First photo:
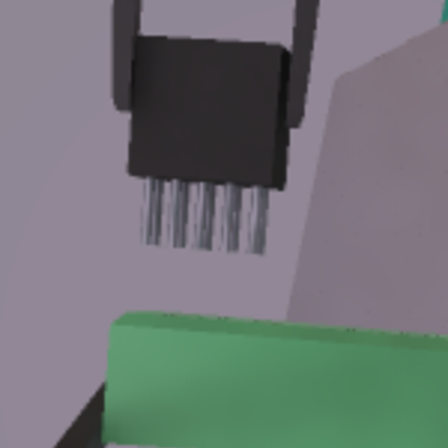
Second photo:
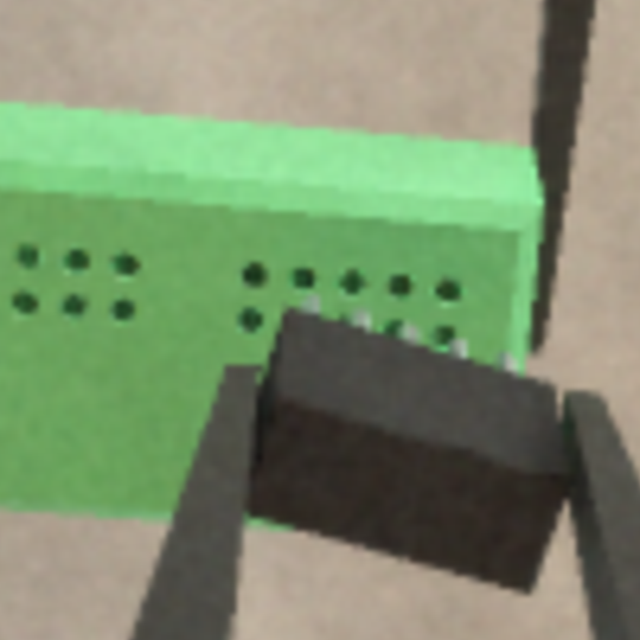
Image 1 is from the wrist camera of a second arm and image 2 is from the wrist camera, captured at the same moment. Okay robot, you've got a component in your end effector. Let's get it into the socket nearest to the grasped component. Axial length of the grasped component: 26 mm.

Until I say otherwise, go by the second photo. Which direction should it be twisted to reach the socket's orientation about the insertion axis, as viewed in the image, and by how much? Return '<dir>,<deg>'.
counterclockwise,12

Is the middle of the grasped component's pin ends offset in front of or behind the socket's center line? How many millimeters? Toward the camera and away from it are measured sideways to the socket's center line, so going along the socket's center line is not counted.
0.5 mm behind

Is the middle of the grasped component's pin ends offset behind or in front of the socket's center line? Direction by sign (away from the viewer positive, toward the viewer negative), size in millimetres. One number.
0.5

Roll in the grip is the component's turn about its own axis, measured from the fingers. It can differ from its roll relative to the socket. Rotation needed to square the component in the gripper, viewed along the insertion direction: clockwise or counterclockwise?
Counterclockwise

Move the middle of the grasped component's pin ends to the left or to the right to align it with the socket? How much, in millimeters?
3.6 mm left

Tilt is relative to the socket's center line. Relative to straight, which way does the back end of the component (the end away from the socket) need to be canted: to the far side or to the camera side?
Far side

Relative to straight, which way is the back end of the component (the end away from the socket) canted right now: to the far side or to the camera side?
Camera side
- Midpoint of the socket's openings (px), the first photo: (225, 319)
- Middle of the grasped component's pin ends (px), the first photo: (202, 249)
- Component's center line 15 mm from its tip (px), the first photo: (211, 131)
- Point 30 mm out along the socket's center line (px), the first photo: (244, 83)
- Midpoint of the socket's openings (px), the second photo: (349, 306)
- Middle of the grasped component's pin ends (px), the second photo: (400, 356)
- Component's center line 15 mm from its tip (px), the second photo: (403, 433)
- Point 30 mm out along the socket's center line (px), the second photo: (345, 476)
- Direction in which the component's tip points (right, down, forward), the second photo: [-0.04, -0.30, 0.95]
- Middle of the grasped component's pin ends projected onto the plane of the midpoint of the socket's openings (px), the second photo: (399, 312)
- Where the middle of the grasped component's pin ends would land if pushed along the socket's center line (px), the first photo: (197, 316)

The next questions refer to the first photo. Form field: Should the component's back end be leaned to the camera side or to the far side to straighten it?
The back end should be leaned 2° to the far side.

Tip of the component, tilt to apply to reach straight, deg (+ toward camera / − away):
2°

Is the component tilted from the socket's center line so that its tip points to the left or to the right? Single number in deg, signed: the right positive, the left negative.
0
